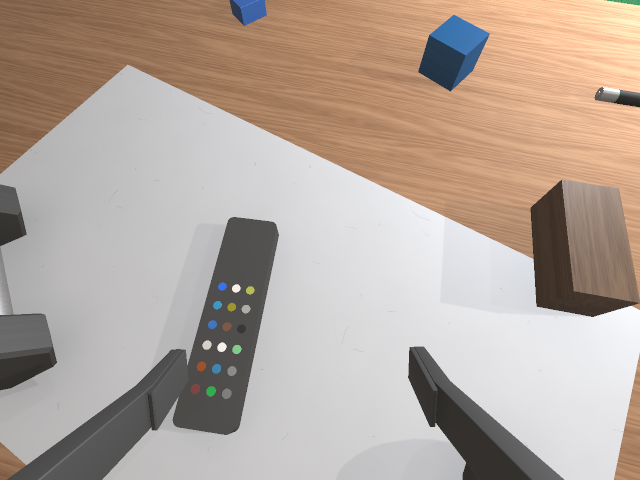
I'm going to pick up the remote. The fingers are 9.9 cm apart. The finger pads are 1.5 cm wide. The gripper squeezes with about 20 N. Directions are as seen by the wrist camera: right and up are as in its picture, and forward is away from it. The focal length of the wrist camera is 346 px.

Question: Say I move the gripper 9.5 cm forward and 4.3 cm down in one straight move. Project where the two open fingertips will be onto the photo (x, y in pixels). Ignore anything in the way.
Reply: (238, 376) and (375, 375)

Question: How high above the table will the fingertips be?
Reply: 3.1 cm

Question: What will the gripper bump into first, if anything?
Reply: Nothing

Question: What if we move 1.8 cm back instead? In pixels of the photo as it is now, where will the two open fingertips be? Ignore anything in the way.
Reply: (170, 381) and (420, 378)

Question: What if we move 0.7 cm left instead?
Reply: (171, 364) and (391, 362)

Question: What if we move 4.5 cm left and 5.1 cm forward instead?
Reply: (145, 334) and (311, 332)

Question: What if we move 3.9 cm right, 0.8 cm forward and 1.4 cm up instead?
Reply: (277, 330) and (487, 327)
